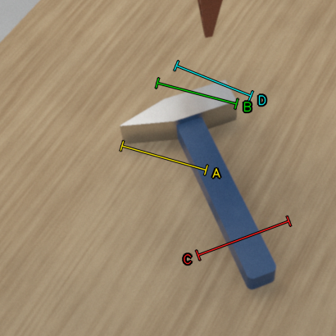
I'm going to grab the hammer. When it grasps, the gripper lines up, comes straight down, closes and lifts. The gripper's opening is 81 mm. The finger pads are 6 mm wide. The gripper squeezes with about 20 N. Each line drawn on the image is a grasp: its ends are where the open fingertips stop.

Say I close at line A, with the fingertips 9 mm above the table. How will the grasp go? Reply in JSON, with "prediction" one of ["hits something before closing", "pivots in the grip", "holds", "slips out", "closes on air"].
{"prediction": "hits something before closing"}
